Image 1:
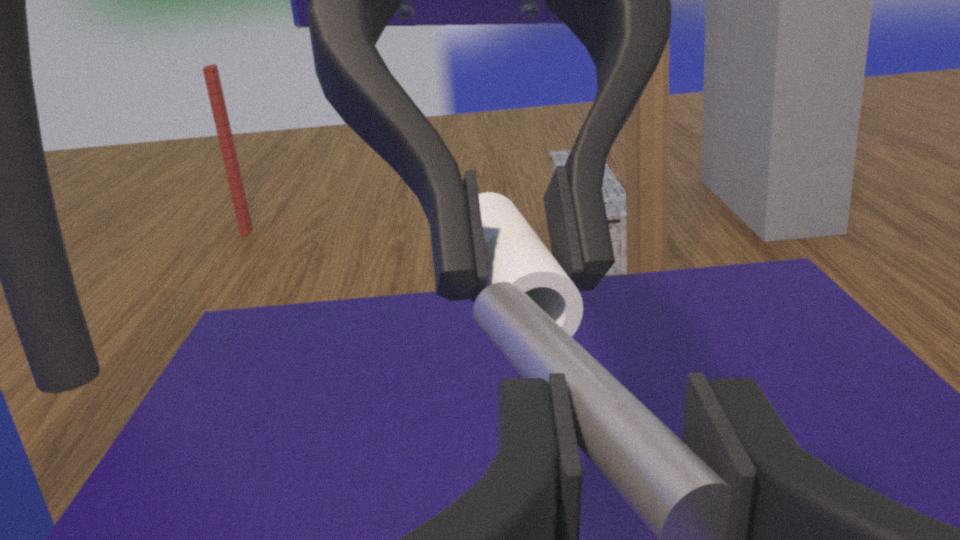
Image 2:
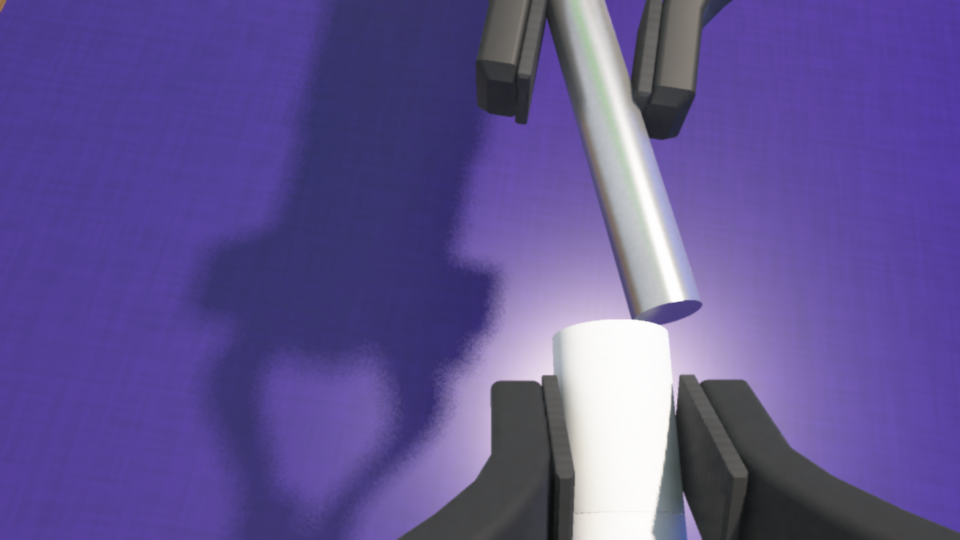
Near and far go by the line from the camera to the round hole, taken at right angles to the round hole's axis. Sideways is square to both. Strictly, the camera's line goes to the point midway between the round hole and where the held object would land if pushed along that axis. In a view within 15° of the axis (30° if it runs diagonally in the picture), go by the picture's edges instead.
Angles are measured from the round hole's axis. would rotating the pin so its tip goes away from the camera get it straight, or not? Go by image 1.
yes

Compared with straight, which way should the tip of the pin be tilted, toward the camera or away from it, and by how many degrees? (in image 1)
Away from the camera, 5.6°

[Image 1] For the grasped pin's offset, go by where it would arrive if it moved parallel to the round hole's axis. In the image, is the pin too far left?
Yes

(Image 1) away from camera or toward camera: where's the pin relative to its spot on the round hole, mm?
toward camera, 6.1 mm

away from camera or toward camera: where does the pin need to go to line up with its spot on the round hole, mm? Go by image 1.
away from camera, 6.1 mm

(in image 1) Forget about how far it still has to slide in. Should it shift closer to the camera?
No

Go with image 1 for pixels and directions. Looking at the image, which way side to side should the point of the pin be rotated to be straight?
Right

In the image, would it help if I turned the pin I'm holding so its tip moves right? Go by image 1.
Yes
